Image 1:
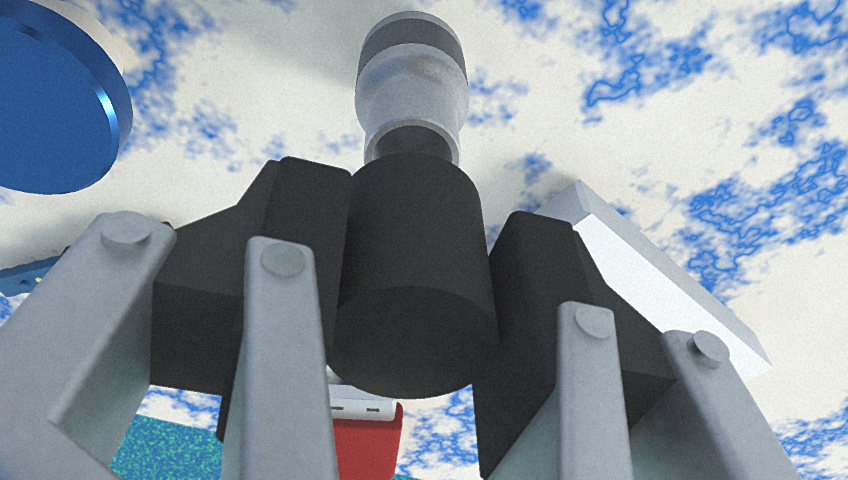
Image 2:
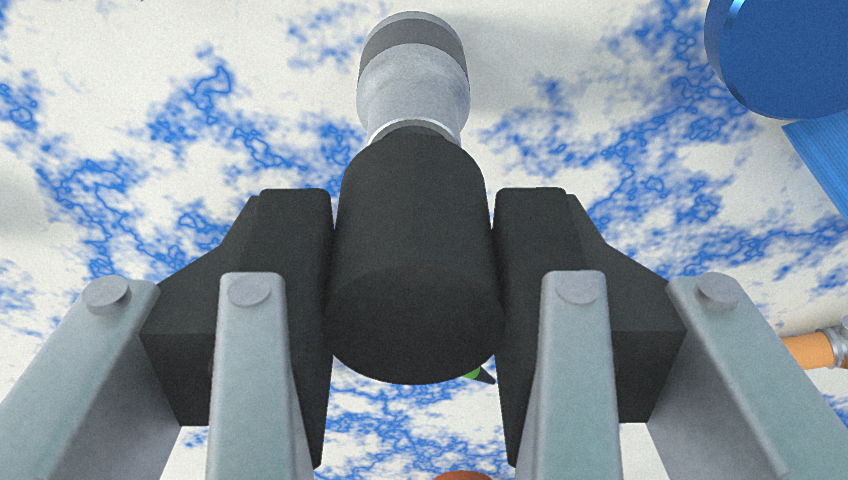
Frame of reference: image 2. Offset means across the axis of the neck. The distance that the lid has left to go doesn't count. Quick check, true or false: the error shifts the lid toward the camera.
True

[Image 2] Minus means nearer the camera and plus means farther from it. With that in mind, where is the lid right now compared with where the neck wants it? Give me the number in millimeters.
-2 mm
